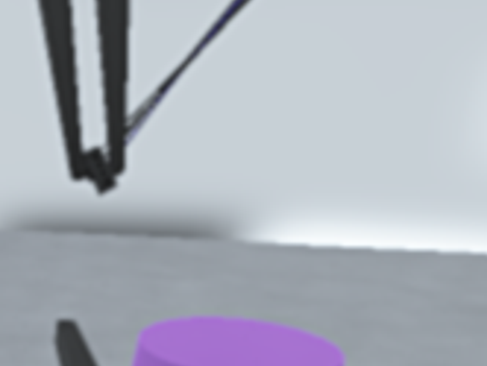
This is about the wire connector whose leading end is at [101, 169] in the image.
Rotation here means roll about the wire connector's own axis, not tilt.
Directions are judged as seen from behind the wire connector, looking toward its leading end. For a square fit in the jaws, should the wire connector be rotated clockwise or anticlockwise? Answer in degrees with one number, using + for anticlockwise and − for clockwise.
21

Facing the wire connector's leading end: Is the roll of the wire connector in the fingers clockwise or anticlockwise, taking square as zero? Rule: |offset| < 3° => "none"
anticlockwise
